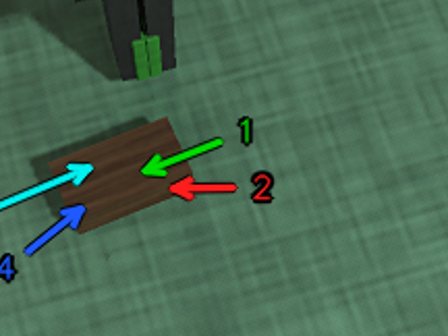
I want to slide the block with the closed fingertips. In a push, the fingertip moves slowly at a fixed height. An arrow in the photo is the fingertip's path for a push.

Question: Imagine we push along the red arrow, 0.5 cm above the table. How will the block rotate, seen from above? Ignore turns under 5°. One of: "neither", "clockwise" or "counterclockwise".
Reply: neither
